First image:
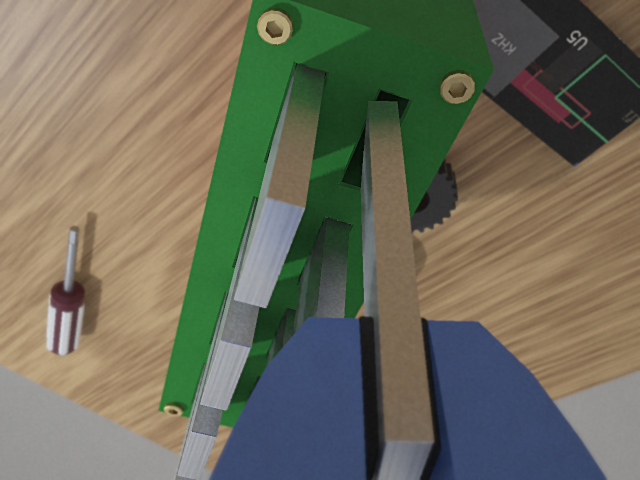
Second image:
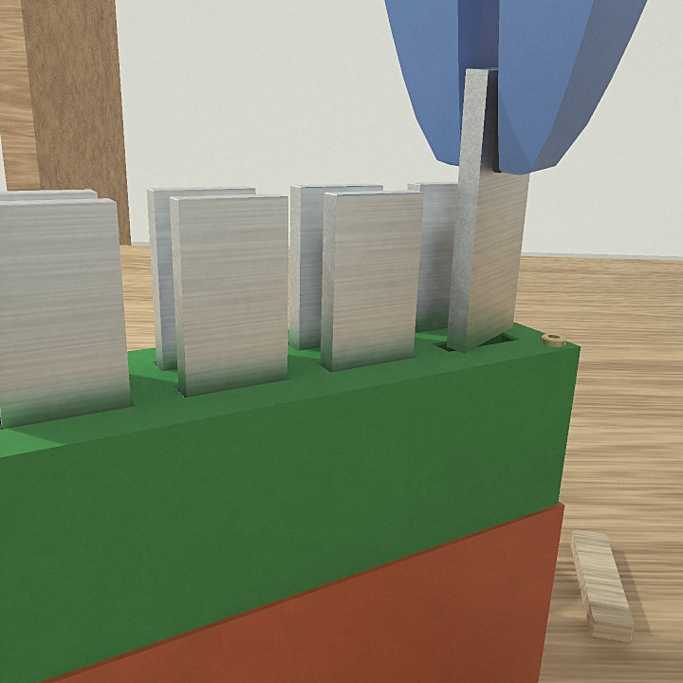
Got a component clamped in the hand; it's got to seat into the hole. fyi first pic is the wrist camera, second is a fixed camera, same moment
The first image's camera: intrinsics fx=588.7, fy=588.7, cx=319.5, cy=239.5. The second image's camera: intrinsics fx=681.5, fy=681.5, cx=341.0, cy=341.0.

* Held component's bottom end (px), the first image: (377, 148)
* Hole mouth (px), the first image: (373, 144)
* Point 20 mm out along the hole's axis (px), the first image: (372, 200)
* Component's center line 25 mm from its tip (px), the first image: (382, 230)
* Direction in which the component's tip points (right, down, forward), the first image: [0.02, -0.75, 0.66]
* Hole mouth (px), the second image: (476, 341)
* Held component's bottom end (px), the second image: (480, 337)
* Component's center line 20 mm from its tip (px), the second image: (486, 271)
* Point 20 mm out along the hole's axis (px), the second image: (483, 274)
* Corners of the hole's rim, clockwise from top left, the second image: (434, 344), (502, 333), (517, 339), (449, 350)
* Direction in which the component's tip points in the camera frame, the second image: [0.00, 0.91, 0.41]
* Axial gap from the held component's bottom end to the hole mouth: 1.5 mm
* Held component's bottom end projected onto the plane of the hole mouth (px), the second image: (480, 342)
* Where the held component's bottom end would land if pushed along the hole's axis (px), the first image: (377, 144)
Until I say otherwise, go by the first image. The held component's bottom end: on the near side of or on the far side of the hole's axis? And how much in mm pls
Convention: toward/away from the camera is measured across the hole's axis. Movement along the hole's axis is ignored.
0.1 mm to the near side
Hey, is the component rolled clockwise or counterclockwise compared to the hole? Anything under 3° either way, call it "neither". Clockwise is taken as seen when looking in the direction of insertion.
Counterclockwise
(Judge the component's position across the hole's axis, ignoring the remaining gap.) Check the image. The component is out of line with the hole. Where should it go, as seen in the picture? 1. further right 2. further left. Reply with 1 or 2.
2
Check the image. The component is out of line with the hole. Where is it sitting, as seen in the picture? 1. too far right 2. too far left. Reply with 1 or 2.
1
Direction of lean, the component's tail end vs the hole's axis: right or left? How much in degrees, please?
2.7° right
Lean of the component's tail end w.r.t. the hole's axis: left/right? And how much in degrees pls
2.7° right
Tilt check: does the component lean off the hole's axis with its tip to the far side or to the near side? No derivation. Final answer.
Near side
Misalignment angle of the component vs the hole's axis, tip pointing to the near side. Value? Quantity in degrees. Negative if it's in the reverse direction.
5.8
